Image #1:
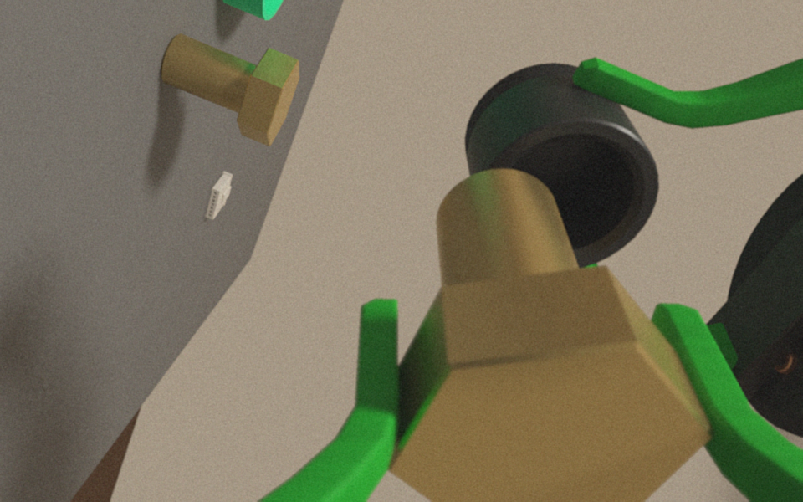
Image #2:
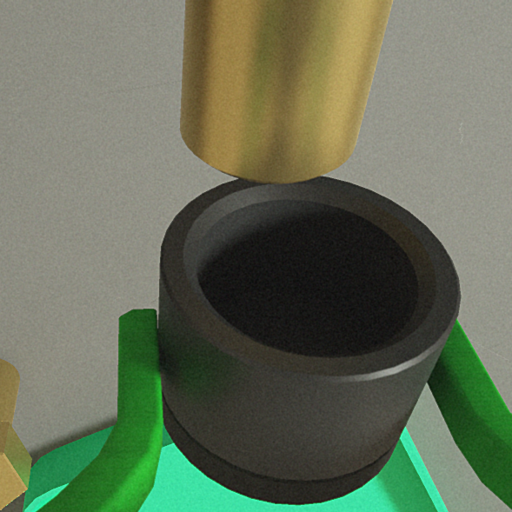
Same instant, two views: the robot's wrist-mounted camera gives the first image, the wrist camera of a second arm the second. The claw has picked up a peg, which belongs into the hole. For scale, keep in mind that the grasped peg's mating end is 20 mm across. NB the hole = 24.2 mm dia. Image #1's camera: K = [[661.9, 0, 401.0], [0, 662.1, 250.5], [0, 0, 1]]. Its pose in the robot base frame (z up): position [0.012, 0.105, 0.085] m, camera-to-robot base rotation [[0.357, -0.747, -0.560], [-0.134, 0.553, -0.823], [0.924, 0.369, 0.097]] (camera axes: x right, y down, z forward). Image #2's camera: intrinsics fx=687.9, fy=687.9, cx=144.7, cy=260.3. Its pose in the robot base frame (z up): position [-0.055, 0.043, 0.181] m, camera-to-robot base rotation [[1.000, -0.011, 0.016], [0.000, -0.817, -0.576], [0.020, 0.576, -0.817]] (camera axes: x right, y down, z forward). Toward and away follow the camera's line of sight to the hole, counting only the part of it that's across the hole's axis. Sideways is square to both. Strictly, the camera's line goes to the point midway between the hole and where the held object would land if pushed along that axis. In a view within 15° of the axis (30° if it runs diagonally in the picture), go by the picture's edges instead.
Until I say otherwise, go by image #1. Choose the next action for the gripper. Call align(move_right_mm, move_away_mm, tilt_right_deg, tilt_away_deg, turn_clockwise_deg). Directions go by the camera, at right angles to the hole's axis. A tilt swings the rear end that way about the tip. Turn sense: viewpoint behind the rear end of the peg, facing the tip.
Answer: align(12.3, 6.2, 0, 0, 0)
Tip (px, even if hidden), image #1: [495, 217]
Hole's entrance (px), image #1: [567, 202]
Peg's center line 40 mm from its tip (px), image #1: [536, 406]
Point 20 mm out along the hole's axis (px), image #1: [594, 273]
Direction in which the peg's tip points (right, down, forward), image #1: [-0.01, -0.60, 0.80]
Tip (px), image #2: [265, 136]
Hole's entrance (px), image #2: [307, 259]
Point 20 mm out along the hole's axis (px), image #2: [344, 96]
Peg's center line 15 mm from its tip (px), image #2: [284, 10]
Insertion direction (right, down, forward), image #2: [0.00, 0.72, 0.69]
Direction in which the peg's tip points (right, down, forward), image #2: [0.00, 0.72, 0.69]
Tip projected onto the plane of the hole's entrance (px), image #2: [258, 184]
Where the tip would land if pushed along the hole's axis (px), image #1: [490, 195]
